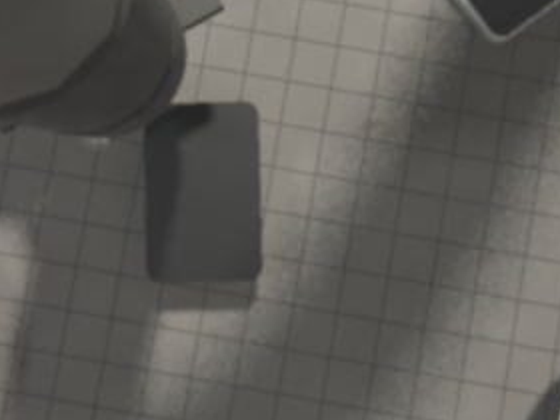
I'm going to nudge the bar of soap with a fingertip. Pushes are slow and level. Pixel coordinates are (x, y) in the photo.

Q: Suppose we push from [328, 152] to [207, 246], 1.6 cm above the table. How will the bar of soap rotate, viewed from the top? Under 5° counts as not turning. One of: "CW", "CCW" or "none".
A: CW
